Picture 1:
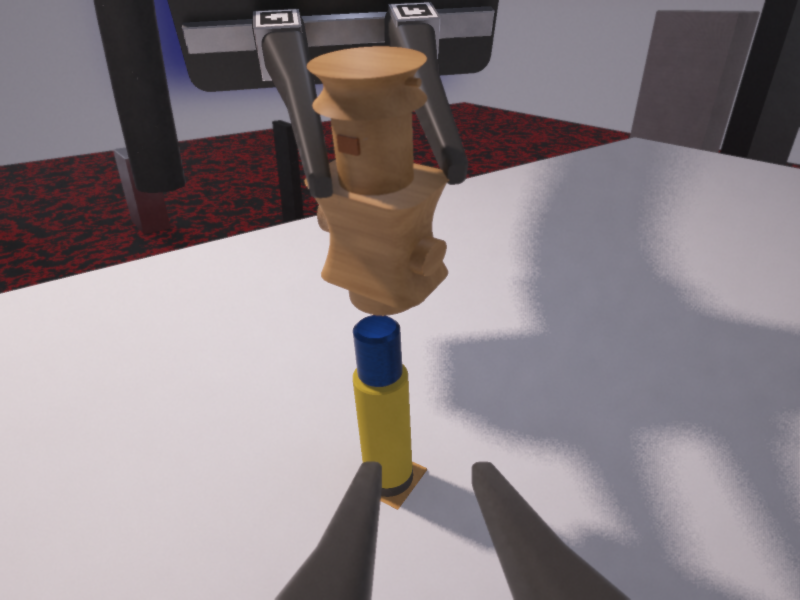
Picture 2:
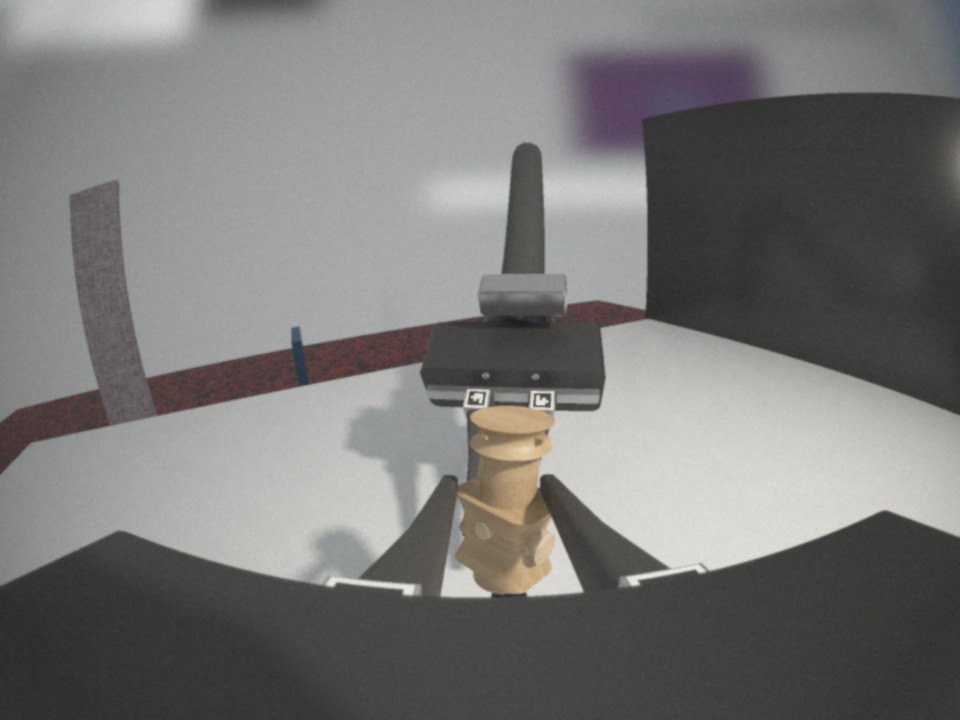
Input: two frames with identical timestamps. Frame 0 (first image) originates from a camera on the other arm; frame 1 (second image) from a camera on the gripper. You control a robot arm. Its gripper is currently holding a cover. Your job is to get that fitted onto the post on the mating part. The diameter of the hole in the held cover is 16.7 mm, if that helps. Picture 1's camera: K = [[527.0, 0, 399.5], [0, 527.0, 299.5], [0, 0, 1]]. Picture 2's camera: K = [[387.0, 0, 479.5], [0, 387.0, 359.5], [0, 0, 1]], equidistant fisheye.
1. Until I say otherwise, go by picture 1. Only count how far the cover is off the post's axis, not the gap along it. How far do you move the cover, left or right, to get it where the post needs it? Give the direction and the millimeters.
4.0 mm left
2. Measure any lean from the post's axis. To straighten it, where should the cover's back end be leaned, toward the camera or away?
It should be leaned away from the camera.
